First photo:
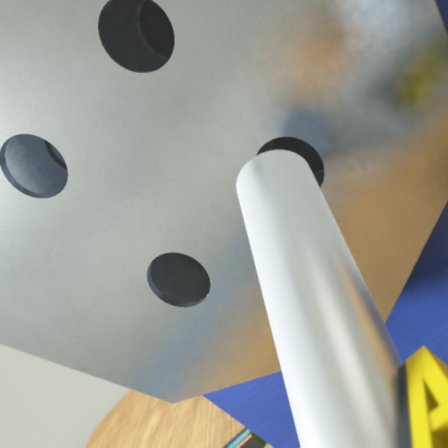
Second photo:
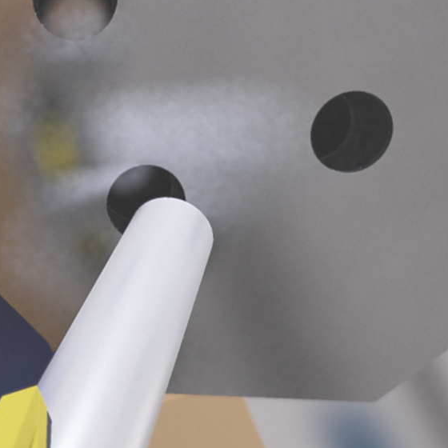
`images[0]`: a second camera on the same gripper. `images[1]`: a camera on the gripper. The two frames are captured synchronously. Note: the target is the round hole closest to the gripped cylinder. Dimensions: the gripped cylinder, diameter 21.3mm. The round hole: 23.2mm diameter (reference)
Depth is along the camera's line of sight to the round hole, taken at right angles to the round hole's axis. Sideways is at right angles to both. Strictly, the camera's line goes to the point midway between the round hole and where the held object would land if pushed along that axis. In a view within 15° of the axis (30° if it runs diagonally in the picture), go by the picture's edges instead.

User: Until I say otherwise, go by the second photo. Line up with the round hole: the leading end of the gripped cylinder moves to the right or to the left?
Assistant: Left
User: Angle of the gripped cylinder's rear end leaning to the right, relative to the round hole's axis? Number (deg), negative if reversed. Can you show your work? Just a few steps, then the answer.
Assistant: Tip at (171, 234)
50 mm back along its center line: (109, 372)
If it were straight, that would be at (218, 318)
The difference has a component of 124.4 px to the left
At about 5.57 px/mm, that's 124.4 / 5.57 = 22.3 mm
Its rear end leans asin(22.3 / 50) = 26° that way, so its tip points to the right
Answer: -26
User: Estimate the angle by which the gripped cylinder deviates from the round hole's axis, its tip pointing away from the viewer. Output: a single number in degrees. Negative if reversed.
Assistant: -4
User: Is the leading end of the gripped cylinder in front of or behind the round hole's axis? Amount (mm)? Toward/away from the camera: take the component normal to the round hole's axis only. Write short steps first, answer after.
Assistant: The second photo: tip at (171, 234), round hole at (146, 203)
The first photo: tip at (275, 182), round hole at (289, 170)
Let g be the gap along the axis, d the offset away from the second photo's camera, and s the offset to the right in the second photo
s ≈ 2.1 mm
In the second photo it looks 9.8 mm out along the axis: 0.26 g + 0.96 d - 0.02 s = 9.8
In the first photo it looks 4.8 mm out along the axis: 0.42 g - 0.9 d - 0.08 s = 4.8
Solving: g = 21.4 mm, d = 4.5 mm
Answer: Behind, 4.5 mm
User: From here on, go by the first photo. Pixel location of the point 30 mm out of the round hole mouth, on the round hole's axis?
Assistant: (265, 211)
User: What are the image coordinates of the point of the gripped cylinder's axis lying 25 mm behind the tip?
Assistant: (295, 238)
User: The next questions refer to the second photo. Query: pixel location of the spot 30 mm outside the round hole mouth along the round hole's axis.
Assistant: (160, 233)
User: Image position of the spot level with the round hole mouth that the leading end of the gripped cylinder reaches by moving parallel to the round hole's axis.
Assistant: (159, 213)
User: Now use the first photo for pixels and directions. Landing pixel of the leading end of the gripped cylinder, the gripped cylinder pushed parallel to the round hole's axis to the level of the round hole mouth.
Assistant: (290, 156)
